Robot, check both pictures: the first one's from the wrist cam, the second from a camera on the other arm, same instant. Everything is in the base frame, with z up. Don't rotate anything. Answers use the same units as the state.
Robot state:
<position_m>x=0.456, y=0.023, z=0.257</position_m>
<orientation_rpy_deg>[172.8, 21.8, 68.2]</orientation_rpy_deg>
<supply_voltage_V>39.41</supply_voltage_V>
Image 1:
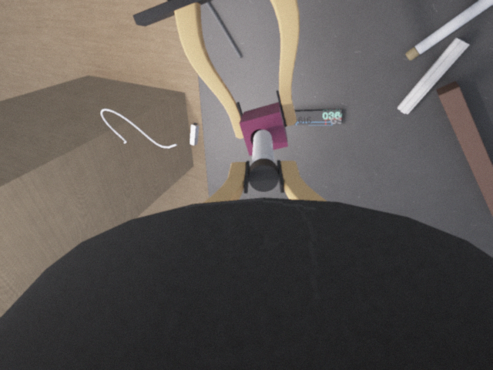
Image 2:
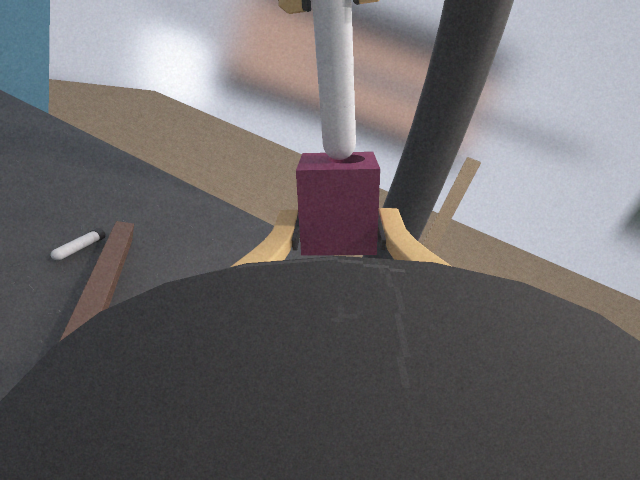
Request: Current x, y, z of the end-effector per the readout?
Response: x=0.456, y=0.023, z=0.257
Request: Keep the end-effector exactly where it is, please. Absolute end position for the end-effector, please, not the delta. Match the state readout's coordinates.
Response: x=0.456, y=0.023, z=0.257
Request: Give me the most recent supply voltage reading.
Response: 39.41 V
